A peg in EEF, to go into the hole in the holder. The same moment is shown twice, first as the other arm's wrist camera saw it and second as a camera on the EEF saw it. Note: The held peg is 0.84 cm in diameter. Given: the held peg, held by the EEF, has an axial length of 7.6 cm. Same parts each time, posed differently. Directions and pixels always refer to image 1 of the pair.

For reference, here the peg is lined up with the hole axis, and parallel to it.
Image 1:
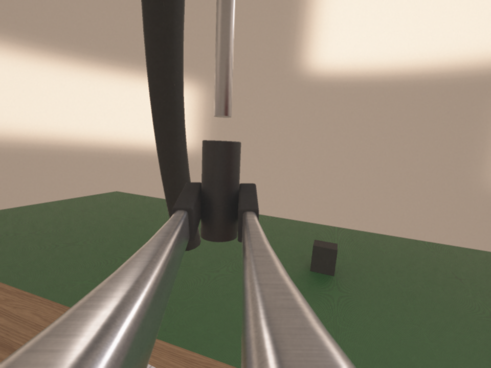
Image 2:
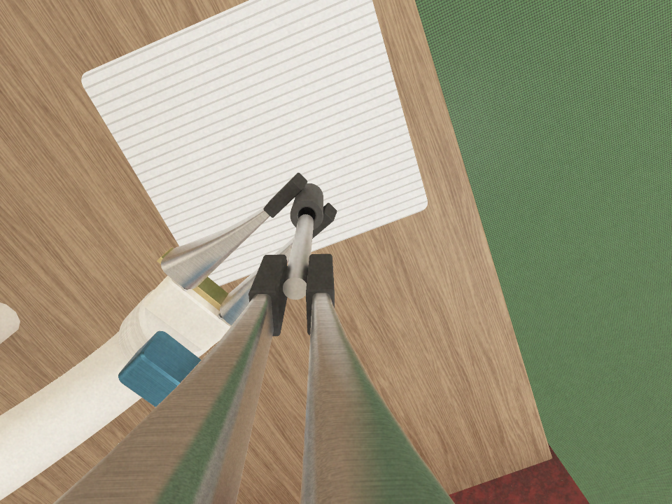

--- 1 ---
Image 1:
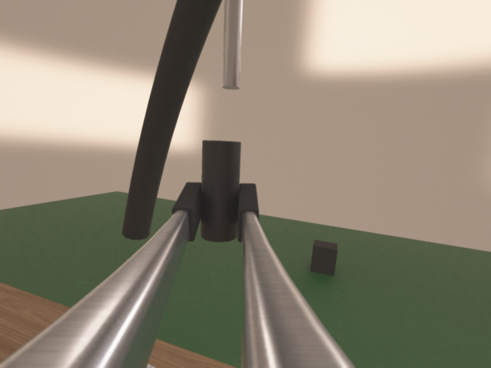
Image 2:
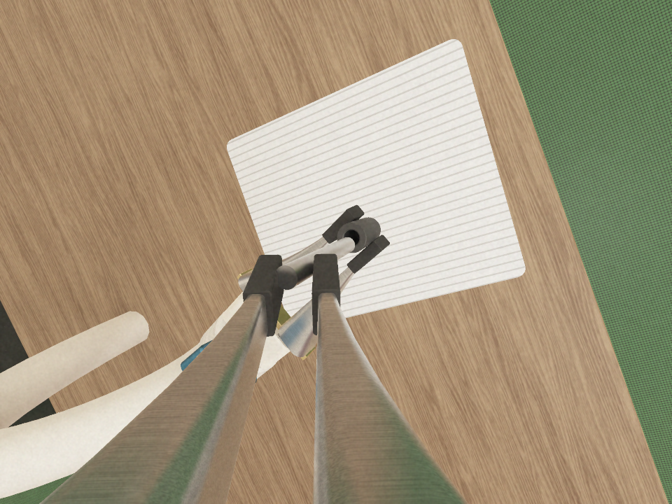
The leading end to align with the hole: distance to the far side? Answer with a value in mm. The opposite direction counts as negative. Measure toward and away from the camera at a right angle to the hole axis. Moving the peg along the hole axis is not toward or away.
-3.0
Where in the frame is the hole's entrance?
(221, 141)
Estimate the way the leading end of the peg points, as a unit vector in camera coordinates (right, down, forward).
[-0.04, 0.99, 0.14]

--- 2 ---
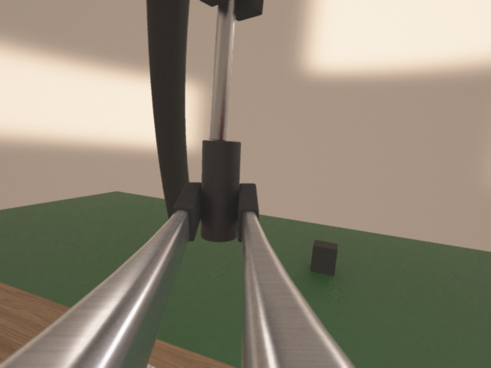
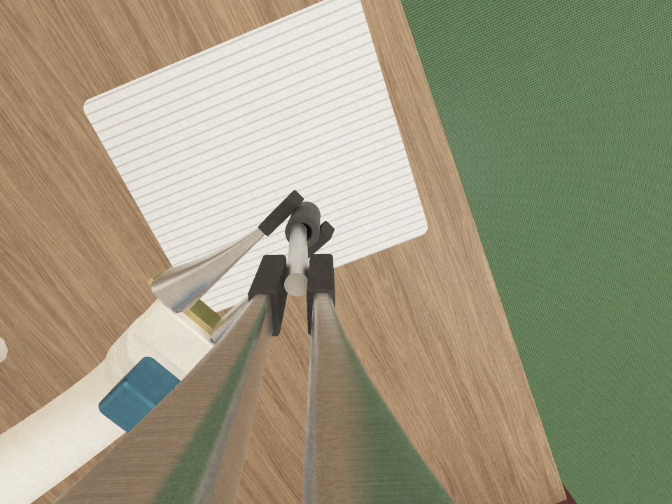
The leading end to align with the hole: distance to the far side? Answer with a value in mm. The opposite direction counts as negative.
0.3
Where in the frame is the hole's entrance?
(221, 141)
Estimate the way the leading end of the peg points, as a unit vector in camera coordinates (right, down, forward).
[-0.08, 0.99, 0.10]

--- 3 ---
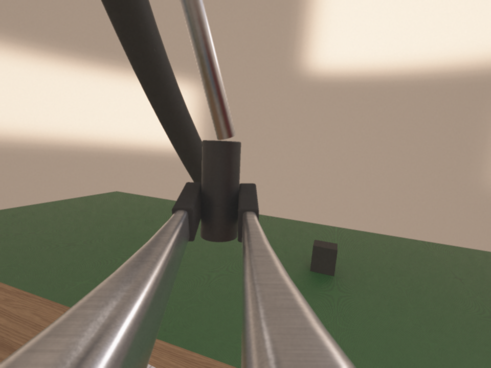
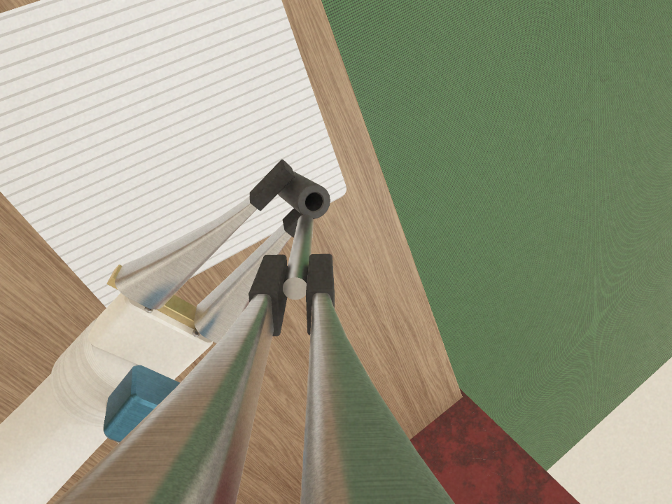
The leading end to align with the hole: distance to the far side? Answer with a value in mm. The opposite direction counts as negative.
11.0
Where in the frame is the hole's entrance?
(221, 141)
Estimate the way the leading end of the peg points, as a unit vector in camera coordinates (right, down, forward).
[0.22, 0.90, 0.38]

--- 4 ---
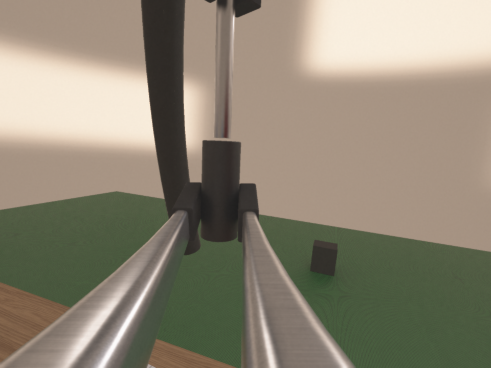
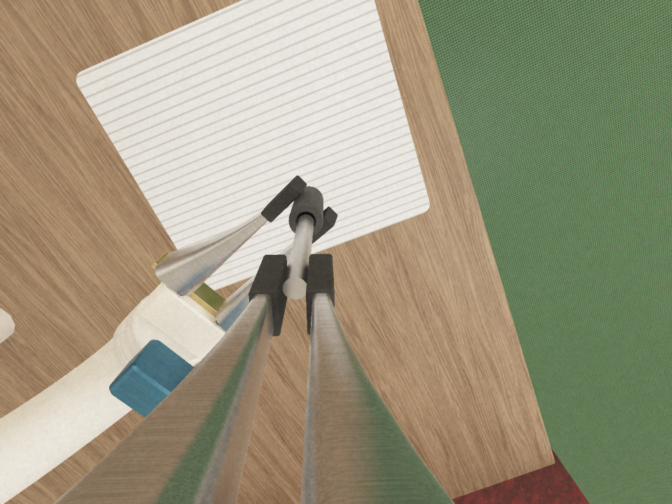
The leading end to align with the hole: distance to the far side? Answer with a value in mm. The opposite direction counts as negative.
0.0
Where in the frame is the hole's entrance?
(221, 141)
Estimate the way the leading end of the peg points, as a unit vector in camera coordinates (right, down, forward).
[-0.04, 0.99, 0.14]
